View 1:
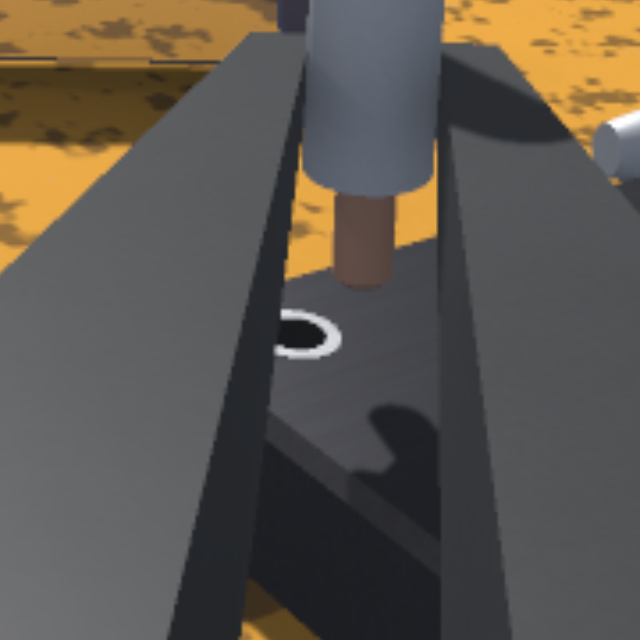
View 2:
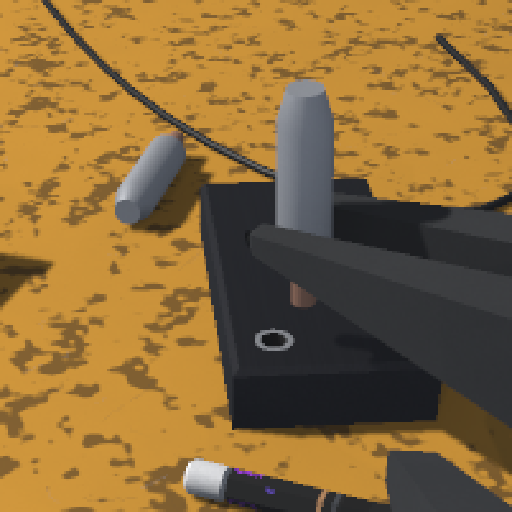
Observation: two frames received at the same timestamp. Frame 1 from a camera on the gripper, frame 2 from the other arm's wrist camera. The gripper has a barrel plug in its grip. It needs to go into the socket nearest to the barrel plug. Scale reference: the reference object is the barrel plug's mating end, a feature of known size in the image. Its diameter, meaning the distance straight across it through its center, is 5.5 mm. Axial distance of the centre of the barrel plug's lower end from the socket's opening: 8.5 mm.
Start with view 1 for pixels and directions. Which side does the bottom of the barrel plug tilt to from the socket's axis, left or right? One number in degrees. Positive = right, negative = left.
5
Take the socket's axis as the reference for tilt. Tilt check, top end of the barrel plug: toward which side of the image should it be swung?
Right
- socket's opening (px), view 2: [273, 340]
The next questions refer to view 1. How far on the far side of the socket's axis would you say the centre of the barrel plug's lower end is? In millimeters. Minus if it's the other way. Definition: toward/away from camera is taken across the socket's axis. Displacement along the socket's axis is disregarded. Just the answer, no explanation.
-3.8
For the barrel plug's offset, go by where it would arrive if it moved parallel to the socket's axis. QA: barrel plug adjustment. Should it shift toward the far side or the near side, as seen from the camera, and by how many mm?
Far side, 3.8 mm
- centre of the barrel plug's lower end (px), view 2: [303, 303]
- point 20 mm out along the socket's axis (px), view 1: [322, 138]
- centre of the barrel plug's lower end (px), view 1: [361, 280]
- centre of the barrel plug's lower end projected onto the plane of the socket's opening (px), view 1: [349, 362]
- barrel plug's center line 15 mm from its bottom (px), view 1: [370, 126]
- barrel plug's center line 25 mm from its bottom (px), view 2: [304, 204]
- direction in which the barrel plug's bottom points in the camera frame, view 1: [-0.05, 0.95, 0.32]
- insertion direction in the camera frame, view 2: [0.02, 0.82, 0.58]
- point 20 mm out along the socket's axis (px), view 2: [277, 260]
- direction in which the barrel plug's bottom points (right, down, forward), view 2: [0.07, 0.77, 0.63]
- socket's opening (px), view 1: [295, 333]
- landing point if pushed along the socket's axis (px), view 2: [302, 336]
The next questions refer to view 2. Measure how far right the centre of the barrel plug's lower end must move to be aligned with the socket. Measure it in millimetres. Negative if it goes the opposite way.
-6.2
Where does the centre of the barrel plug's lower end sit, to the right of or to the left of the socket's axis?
right
